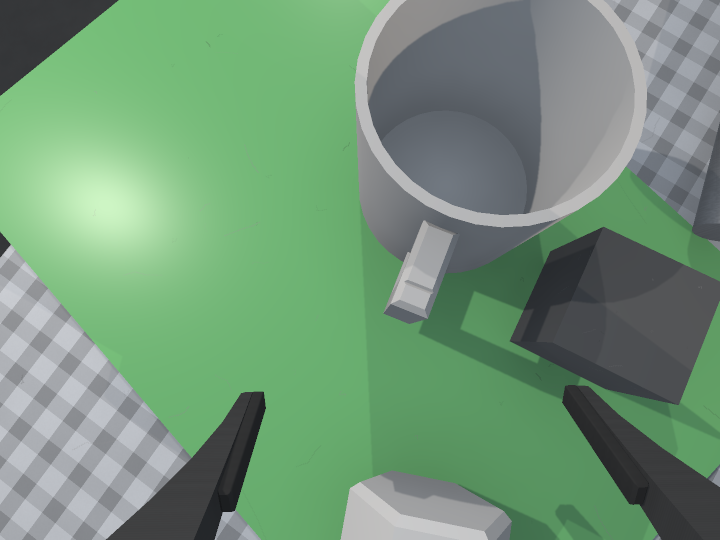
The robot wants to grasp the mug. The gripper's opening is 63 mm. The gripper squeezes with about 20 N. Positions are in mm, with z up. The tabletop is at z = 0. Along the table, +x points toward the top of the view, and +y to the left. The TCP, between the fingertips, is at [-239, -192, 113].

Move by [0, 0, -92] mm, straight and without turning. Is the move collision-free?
Yes

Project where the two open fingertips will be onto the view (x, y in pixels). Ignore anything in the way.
[314, 368] and [465, 365]

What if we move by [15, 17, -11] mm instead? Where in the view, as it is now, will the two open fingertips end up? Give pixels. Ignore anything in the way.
[206, 328] and [467, 323]

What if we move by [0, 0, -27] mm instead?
[288, 386] and [520, 381]

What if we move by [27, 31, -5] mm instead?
[139, 274] and [409, 268]

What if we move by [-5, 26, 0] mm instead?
[141, 424] and [439, 419]

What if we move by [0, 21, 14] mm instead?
[132, 409] and [479, 402]

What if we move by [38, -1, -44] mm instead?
[303, 259] and [497, 255]

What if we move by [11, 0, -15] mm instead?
[279, 344] and [533, 339]
